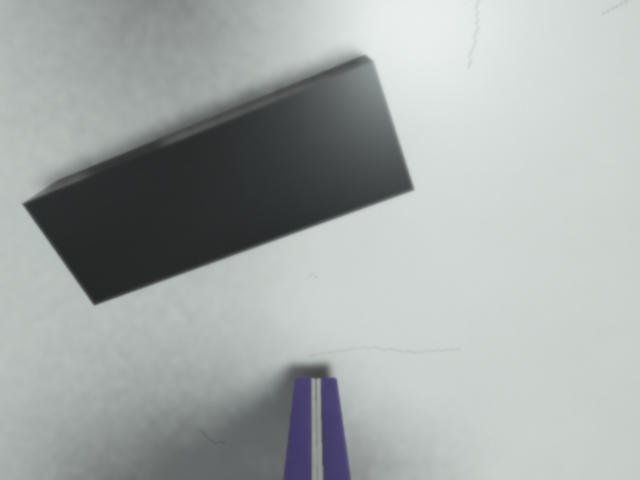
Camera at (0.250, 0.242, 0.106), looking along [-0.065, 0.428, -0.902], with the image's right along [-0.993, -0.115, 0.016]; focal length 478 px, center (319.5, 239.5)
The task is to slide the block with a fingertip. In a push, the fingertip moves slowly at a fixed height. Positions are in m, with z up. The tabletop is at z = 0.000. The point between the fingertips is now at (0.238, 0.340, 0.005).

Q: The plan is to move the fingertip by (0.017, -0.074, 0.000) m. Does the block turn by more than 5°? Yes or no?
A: Yes
